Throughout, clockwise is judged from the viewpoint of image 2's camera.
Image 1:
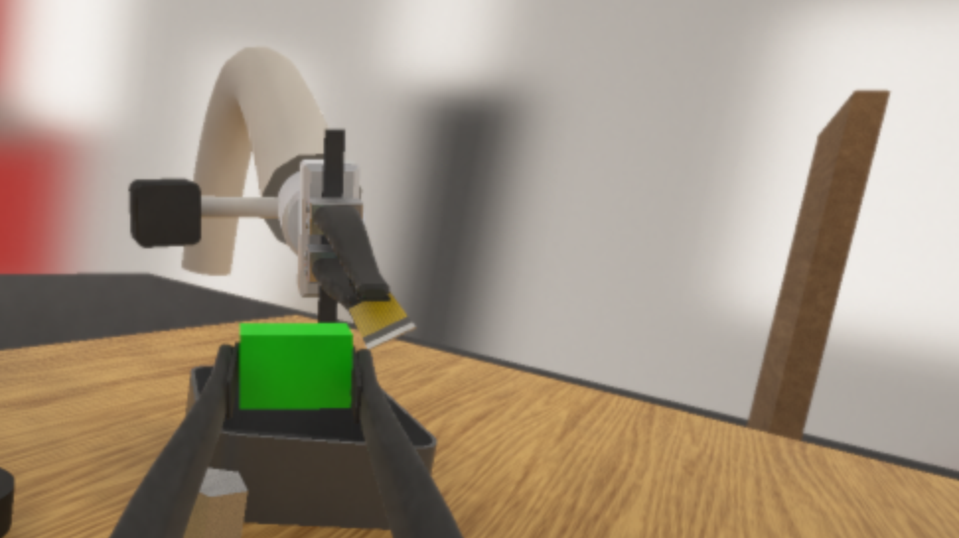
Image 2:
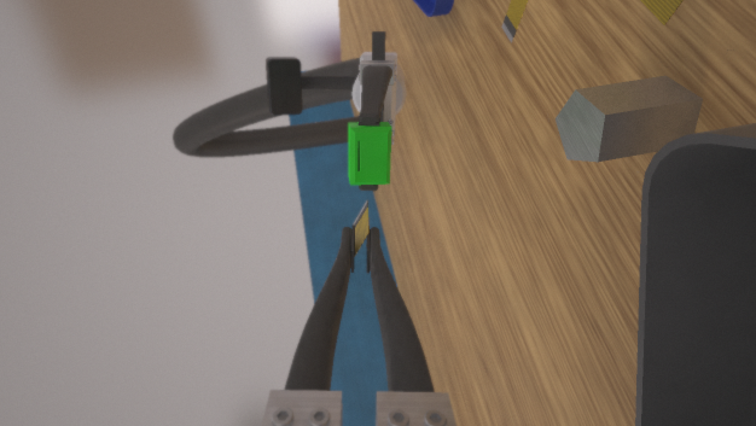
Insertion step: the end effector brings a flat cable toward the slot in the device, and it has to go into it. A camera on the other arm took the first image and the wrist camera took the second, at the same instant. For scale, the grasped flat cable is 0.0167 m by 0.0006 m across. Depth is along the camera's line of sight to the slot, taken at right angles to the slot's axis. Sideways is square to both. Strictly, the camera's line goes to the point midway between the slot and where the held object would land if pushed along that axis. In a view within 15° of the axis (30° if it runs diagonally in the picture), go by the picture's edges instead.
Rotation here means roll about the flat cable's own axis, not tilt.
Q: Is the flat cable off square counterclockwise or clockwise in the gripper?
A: Clockwise
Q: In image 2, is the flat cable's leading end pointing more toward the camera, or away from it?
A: Away
